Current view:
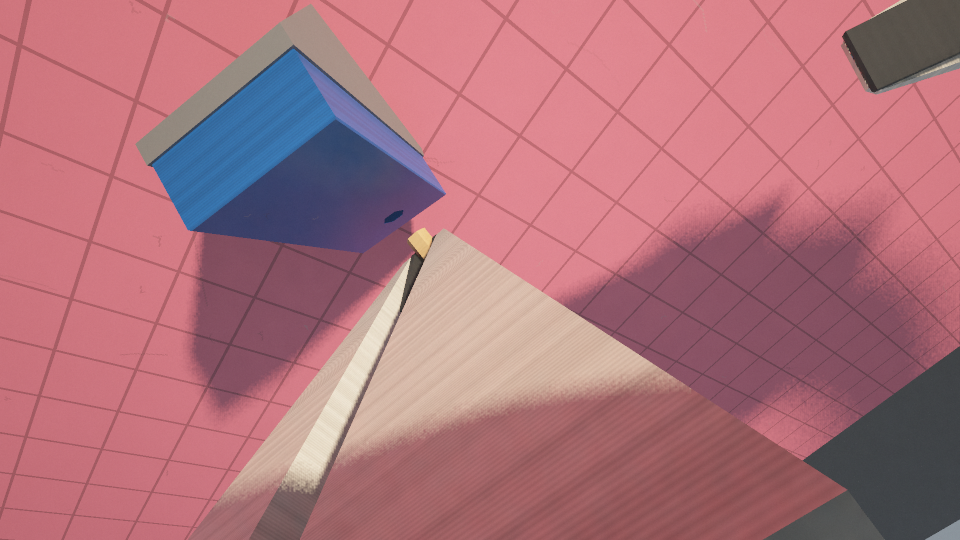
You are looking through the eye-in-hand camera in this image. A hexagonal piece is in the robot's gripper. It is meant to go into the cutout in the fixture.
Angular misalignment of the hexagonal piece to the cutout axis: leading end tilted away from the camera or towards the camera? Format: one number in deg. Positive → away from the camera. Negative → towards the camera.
-2

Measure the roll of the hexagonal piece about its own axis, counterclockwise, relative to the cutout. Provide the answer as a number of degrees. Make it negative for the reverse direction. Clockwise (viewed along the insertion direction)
3

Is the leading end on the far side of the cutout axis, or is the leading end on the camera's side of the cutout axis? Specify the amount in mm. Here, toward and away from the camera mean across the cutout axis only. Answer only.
Camera's side, 2.8 mm

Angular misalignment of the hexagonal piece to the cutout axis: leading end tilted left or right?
Left

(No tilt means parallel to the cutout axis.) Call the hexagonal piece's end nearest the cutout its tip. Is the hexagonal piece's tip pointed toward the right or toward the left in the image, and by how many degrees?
Toward the left, 7°
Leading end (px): (415,235)
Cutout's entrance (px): (393,216)
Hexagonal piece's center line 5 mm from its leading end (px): (426,248)
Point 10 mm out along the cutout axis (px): (410,244)
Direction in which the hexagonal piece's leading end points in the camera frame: [-0.63, -0.77, 0.08]
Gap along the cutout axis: 9.2 mm
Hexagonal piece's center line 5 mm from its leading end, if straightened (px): (424,249)
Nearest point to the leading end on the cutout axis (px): (409,241)
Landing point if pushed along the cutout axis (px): (399,209)
